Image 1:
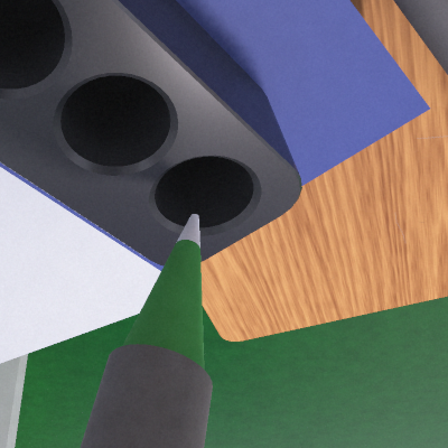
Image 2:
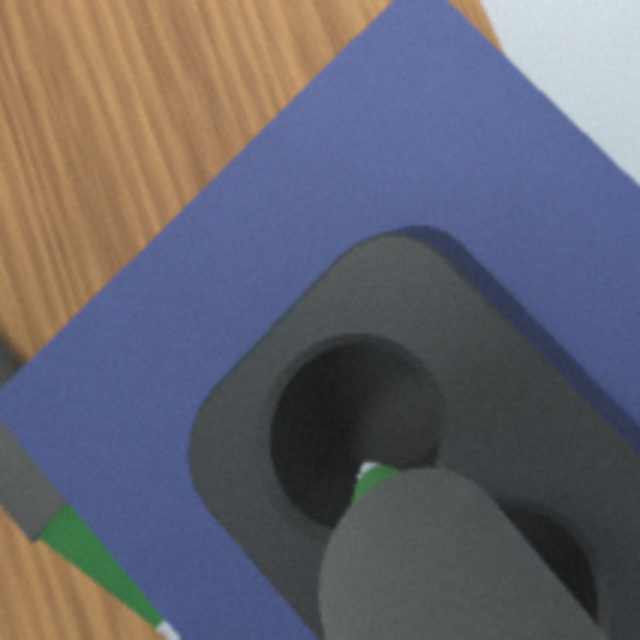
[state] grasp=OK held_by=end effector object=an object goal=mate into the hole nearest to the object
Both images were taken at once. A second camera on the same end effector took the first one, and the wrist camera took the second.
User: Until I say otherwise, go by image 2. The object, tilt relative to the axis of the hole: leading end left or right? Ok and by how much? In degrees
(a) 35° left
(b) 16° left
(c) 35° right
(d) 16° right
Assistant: b
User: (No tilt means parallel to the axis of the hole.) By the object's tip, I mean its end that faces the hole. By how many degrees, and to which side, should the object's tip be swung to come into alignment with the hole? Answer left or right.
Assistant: 16 degrees, right
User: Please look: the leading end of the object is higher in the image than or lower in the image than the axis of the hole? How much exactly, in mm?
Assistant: 2.1 mm lower
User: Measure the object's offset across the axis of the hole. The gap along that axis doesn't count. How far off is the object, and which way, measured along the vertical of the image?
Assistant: 2.1 mm toward the bottom
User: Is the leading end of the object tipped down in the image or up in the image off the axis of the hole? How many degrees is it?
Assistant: 0°
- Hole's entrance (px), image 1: (204, 198)
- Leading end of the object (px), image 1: (194, 216)
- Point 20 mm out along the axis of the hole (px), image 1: (216, 262)
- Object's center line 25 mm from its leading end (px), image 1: (174, 305)
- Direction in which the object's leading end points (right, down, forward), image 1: [0.29, -0.65, 0.70]
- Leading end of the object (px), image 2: (368, 469)
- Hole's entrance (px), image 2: (353, 437)
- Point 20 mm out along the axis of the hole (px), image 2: (325, 476)
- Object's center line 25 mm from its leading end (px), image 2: (396, 528)
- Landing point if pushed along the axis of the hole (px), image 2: (377, 454)
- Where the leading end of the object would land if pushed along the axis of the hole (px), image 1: (191, 192)
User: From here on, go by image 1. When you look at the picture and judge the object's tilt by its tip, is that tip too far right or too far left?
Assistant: The tip is too far right.
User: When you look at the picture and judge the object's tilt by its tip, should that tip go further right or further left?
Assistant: The tip should go further left.
